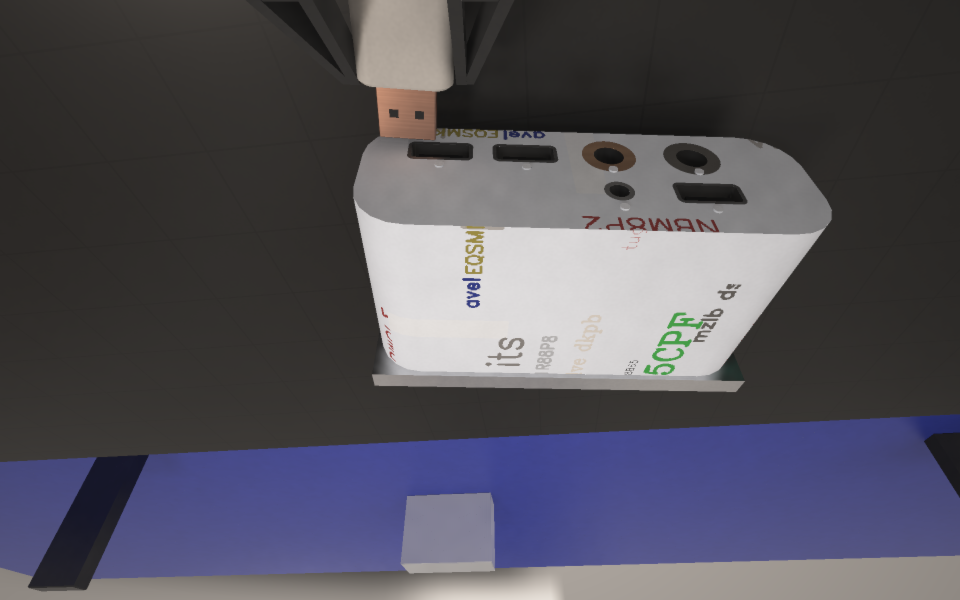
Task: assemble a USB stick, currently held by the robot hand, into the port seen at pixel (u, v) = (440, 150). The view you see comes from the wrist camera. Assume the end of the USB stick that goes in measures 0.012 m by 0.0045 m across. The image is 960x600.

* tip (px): (408, 133)
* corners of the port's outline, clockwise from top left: (412, 143), (469, 145), (469, 158), (410, 156)
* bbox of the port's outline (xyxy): [410, 143, 469, 158]
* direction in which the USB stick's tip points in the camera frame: [-0.07, 0.66, 0.75]
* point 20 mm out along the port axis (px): (437, 57)
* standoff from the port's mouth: 3 mm
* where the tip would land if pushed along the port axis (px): (409, 145)
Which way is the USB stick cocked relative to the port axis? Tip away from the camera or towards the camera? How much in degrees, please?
0 degrees
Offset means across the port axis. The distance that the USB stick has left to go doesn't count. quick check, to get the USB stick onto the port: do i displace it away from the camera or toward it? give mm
toward the camera, 3 mm
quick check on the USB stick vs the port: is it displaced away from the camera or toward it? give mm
away from the camera, 3 mm
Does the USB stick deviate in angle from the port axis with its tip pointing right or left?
left
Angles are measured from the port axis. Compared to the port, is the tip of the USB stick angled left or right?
Left.
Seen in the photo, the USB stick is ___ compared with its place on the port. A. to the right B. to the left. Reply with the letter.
B
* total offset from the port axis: 7 mm
